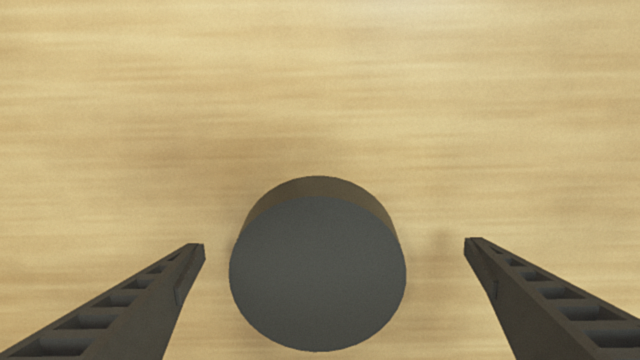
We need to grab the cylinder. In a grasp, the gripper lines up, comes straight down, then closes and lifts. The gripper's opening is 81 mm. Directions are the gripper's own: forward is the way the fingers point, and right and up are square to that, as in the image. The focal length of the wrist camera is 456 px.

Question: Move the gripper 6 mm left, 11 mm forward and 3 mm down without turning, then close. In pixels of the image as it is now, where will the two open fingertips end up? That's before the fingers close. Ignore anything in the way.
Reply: (198, 244) and (436, 239)

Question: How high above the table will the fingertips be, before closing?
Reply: 12 mm

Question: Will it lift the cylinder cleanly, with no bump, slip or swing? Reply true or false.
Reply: true

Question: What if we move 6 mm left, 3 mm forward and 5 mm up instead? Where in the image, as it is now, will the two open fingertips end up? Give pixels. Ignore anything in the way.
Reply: (187, 232) and (442, 227)

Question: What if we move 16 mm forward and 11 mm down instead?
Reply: (220, 257) and (448, 252)

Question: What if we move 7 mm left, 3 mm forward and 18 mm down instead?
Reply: (193, 294) and (436, 290)
